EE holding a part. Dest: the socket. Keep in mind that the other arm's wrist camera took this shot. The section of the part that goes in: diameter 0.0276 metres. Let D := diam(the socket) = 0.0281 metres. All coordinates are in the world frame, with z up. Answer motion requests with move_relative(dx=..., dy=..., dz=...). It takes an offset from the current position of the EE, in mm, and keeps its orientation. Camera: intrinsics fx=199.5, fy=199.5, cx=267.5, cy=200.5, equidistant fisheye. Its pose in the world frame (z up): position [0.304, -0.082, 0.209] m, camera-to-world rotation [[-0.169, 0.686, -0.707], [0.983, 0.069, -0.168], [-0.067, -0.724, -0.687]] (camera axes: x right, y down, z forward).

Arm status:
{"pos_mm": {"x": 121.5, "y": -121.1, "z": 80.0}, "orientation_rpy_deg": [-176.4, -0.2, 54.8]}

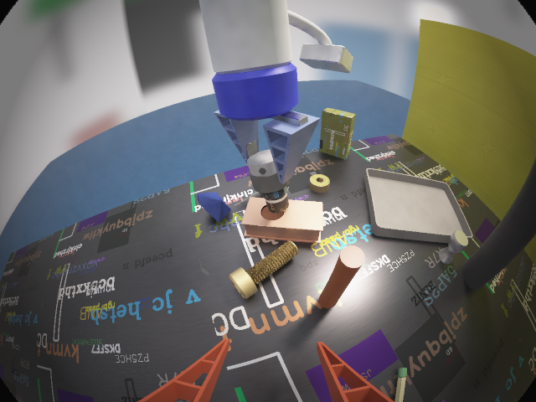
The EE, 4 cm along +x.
move_relative(dx=40.0, dy=0.0, dz=0.0)
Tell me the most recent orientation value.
[-176.4, -0.2, 54.8]
